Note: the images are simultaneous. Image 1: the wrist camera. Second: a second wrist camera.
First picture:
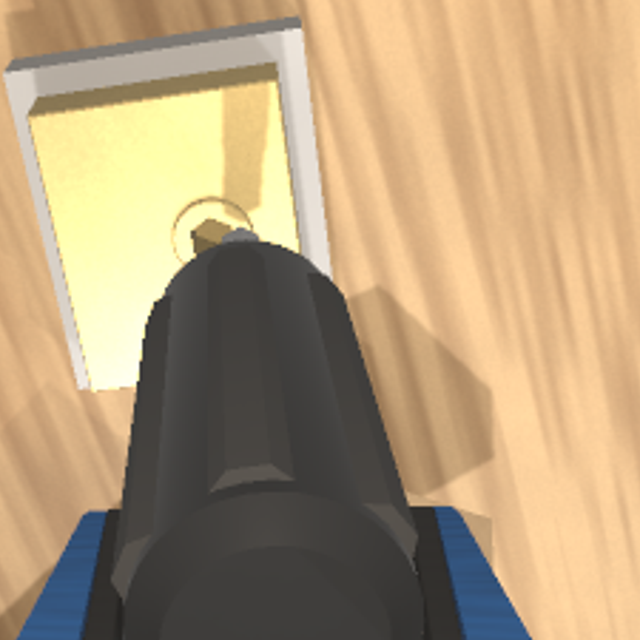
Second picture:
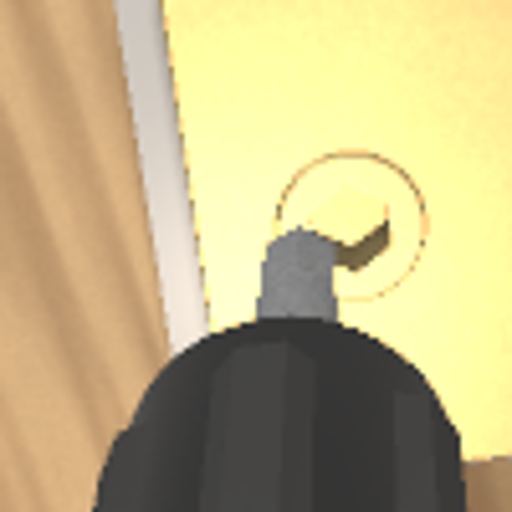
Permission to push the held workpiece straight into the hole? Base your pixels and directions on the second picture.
Not yet. Swing the held workpiece's back end 3° right and 5° toward the camera, pivoting on its leading end. Twist it 7° counterclockwise, as seen from its back end. Move the held workpiece 0.47 cm right and 0.05 cm toward the camera. Then guide it straight in.
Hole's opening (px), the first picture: [212, 239]
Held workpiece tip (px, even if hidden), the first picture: [241, 246]
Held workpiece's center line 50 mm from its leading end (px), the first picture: [251, 363]
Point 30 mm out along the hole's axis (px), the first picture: [205, 318]
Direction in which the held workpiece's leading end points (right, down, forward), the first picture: [-0.02, -0.42, 0.91]
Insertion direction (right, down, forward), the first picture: [0.02, -0.50, 0.87]
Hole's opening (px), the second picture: [350, 230]
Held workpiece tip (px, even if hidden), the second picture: [299, 261]
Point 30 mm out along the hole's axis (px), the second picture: [367, 344]
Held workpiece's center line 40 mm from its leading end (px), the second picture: [289, 484]
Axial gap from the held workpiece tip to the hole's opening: 0.56 cm
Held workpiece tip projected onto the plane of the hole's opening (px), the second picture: [297, 242]
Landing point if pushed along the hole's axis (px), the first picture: [241, 233]
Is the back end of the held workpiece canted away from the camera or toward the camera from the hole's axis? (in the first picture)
Toward
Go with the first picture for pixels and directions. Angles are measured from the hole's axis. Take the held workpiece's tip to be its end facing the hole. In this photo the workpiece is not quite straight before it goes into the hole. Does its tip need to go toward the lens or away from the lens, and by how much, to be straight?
Toward the lens, 6°
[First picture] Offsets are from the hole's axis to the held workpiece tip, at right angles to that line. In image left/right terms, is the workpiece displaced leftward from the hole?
No
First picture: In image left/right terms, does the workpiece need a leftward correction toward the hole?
Yes
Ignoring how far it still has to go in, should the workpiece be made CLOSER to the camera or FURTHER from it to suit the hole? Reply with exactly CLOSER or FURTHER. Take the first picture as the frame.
FURTHER
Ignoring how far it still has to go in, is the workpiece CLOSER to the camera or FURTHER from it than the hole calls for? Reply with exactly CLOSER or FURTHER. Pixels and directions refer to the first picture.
CLOSER
